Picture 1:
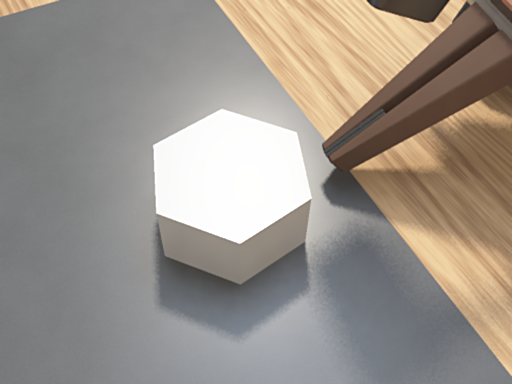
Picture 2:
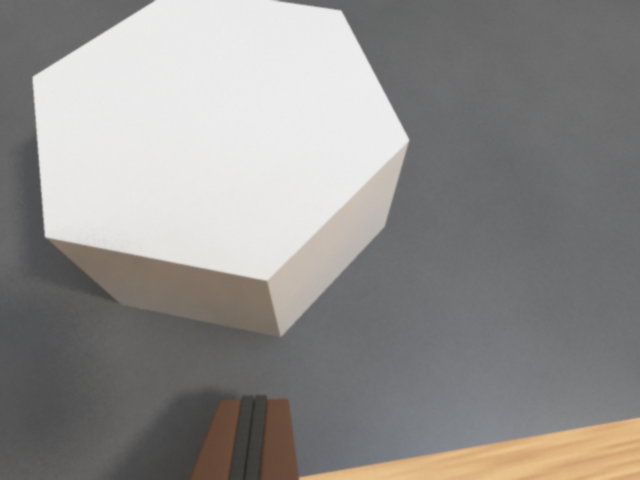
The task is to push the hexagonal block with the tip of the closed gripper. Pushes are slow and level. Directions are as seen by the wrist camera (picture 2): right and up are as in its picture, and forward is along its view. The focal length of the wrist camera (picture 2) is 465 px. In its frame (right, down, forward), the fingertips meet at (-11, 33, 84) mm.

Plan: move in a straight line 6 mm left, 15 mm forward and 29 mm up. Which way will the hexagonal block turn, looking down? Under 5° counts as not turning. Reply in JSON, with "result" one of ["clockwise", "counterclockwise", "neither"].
{"result": "neither"}

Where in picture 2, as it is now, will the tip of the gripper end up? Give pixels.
(239, 257)

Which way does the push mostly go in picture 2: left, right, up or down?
up
